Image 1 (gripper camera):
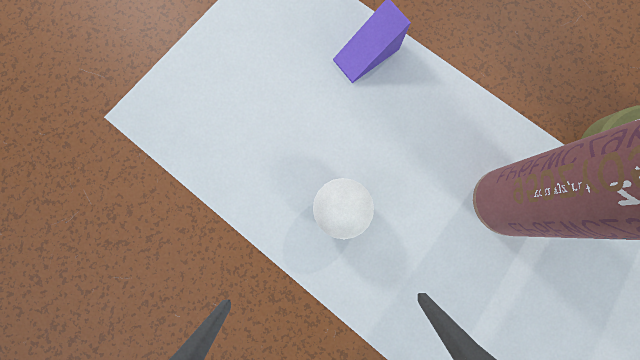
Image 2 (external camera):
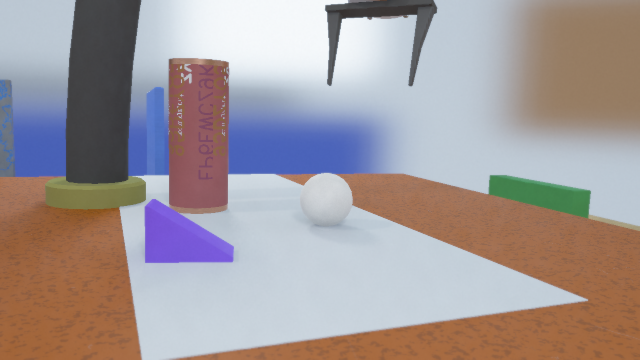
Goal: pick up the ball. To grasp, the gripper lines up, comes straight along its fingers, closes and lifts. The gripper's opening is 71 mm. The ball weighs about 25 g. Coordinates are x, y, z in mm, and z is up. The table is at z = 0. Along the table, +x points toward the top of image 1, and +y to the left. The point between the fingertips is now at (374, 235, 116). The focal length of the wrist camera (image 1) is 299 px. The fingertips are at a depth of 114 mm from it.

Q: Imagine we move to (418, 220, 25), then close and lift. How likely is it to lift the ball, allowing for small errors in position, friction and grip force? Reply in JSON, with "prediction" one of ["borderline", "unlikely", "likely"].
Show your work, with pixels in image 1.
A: Open fingertips: (293, 206) and (394, 203)
Their height above the table: 25 mm
Way in: clear.
The fingers overlap it by 18 mm from their tips.
Width at the pads: 41 mm
Once gripped, the pads press on it about 15° from head-on.
Weight: about 25 g
Center of mass: (343, 208)
The pads can hold that.
Answer: {"prediction": "likely"}
